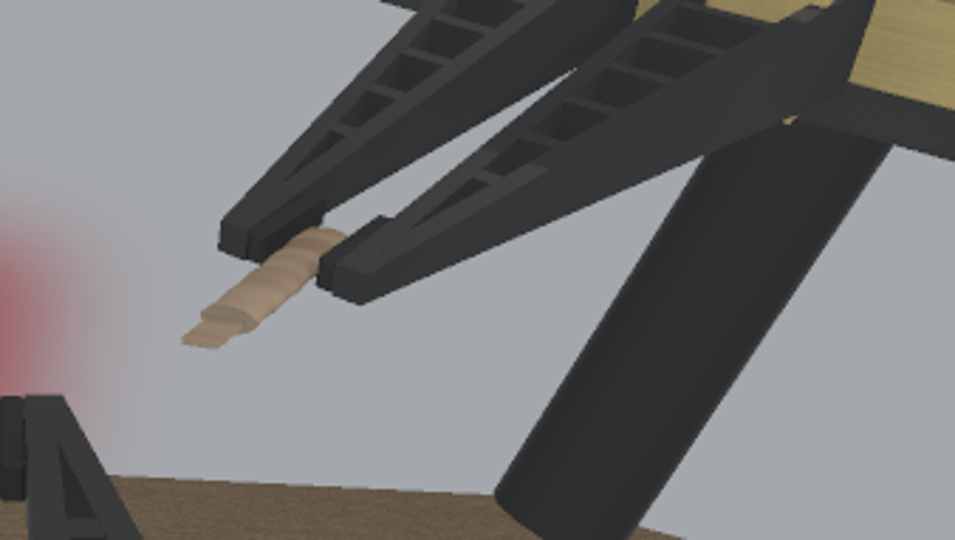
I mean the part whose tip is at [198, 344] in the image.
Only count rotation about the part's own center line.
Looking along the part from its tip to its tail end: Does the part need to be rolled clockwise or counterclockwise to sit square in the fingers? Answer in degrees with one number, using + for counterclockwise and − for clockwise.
-12.6
